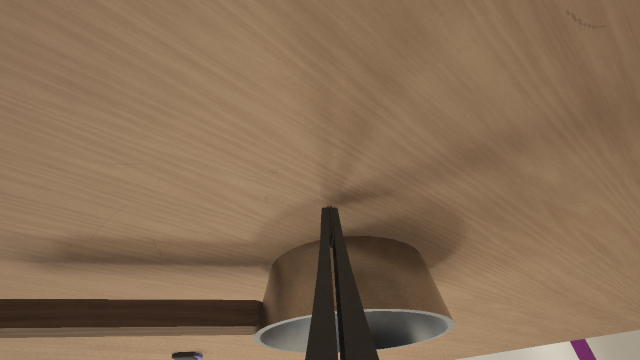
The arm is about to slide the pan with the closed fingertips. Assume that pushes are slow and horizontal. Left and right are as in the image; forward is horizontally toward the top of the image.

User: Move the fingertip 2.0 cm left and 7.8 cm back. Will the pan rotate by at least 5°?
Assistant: Yes.

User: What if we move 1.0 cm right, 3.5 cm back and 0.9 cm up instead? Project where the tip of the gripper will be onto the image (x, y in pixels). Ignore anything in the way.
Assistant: (346, 262)
